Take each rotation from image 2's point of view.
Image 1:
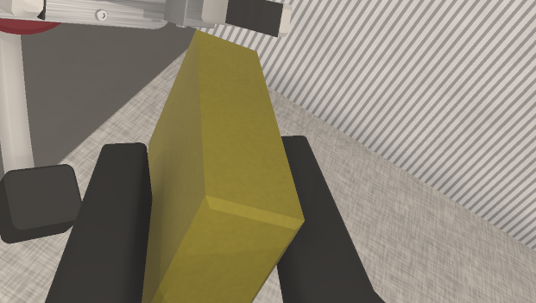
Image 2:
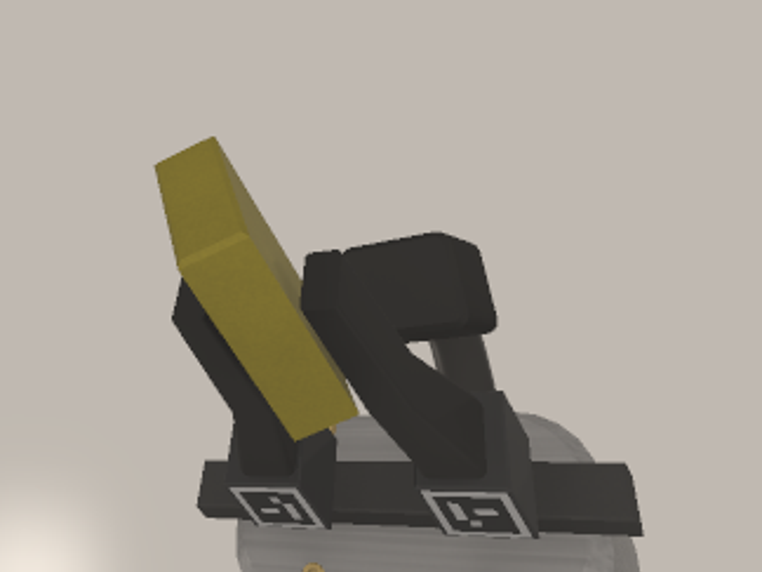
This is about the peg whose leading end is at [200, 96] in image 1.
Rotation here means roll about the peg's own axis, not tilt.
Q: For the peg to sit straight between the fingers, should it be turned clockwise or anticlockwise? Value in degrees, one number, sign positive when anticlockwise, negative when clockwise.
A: -23
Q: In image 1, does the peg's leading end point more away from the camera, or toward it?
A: away
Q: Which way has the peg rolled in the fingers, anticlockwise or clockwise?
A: anticlockwise
